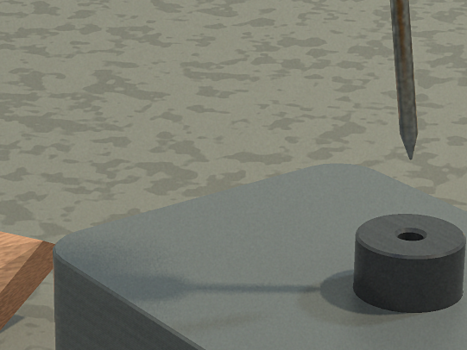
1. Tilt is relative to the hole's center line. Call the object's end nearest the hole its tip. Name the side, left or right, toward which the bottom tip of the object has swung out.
right
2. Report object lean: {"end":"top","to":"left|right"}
{"end":"top","to":"left"}
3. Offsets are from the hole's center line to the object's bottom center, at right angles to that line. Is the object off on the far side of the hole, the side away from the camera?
Yes
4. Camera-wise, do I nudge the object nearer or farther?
nearer
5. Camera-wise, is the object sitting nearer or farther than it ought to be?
farther
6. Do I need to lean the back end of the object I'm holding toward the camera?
Yes.
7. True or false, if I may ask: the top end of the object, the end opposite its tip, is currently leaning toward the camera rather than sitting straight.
False
